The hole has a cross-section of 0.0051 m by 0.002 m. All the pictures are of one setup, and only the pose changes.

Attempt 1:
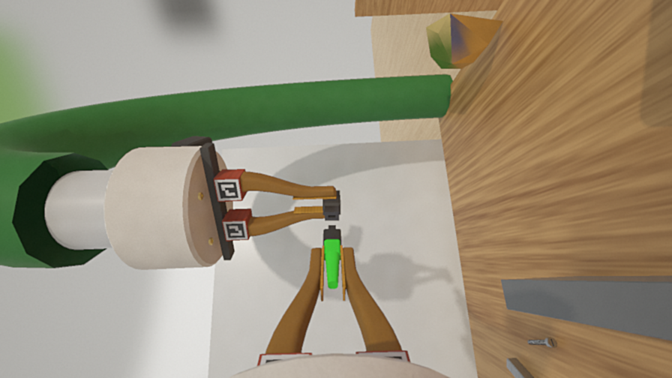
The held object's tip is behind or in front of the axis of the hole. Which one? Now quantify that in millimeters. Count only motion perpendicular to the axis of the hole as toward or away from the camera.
0.0 mm
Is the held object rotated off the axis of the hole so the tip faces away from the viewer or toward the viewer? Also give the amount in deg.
0 degrees
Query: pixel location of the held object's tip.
[332, 226]
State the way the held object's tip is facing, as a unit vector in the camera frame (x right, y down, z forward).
[-0.02, -0.41, 0.91]

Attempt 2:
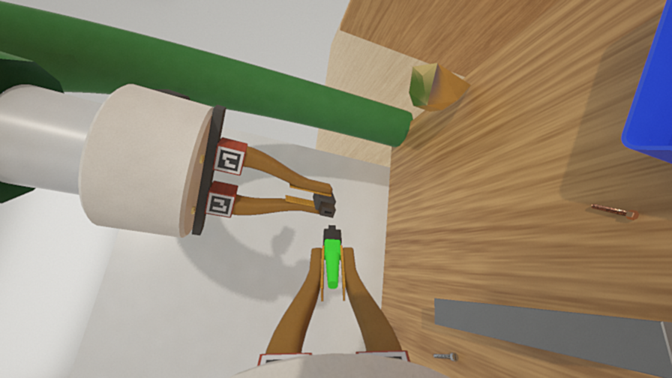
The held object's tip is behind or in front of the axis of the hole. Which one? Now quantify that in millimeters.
0.0 mm
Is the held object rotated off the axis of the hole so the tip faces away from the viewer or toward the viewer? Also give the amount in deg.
3 degrees away
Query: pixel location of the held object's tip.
[332, 226]
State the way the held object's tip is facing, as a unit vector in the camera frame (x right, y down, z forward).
[-0.02, -0.41, 0.91]

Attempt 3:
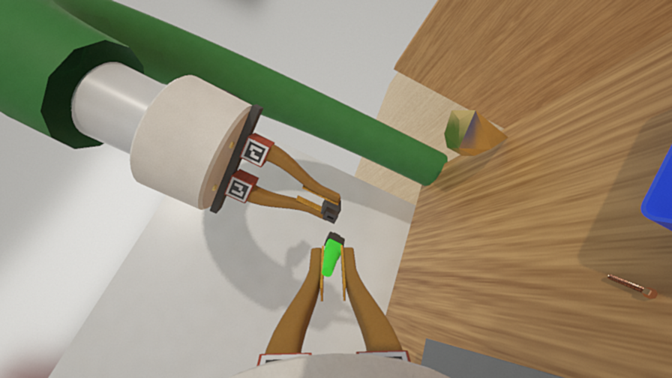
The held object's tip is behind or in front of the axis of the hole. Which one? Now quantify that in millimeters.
1.8 mm in front
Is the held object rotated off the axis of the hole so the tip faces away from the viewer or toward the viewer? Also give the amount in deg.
9 degrees away
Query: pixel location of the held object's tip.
[336, 234]
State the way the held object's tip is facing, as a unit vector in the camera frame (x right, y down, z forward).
[0.09, -0.17, 0.98]

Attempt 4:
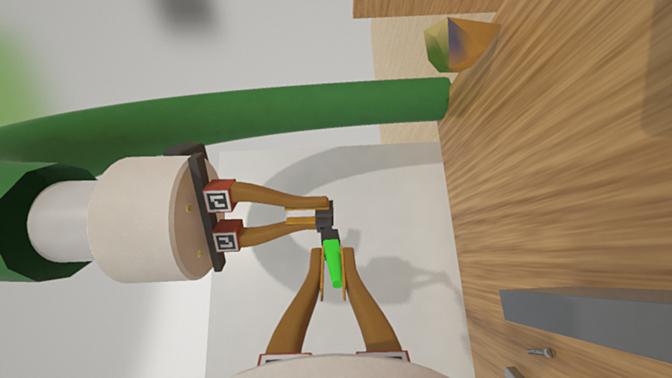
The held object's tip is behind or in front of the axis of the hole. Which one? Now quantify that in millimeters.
4.2 mm in front
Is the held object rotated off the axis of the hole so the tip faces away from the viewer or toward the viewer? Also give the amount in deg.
1 degree away
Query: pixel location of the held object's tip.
[328, 226]
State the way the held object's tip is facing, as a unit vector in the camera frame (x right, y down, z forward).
[-0.11, -0.40, 0.91]

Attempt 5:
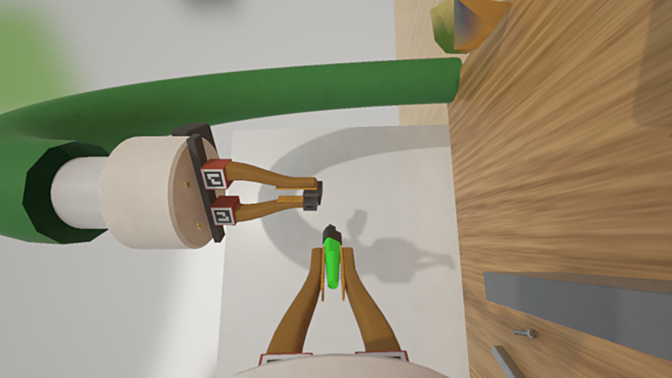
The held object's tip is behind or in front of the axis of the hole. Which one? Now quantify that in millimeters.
3.1 mm in front
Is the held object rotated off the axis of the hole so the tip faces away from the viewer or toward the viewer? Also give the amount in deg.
5 degrees away
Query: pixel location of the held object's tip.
[332, 226]
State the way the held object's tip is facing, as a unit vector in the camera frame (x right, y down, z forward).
[-0.02, -0.41, 0.91]

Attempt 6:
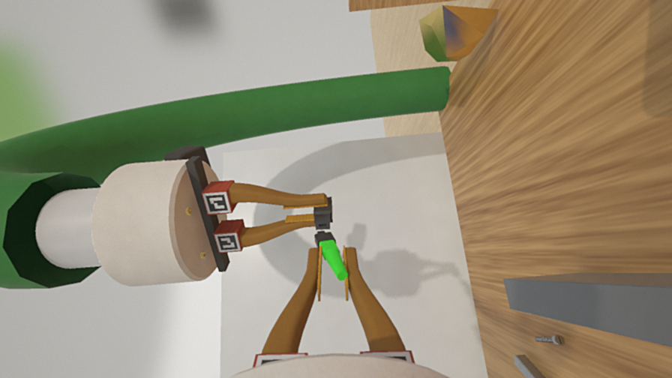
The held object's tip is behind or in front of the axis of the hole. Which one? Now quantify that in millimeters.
0.2 mm behind
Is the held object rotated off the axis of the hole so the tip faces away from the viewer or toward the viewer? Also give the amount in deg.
11 degrees away
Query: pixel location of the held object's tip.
[320, 232]
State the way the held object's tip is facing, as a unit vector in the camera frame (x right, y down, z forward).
[-0.25, -0.25, 0.93]
